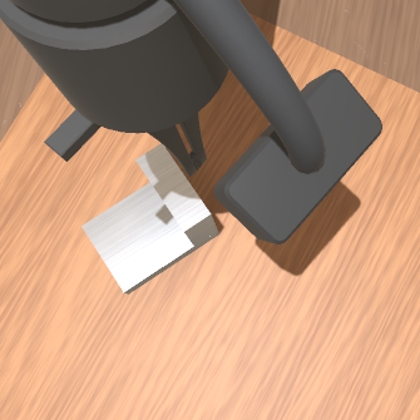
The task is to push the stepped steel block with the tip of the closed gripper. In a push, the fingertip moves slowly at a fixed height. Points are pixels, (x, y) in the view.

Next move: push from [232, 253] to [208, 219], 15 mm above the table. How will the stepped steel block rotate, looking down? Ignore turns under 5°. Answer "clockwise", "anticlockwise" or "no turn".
anticlockwise
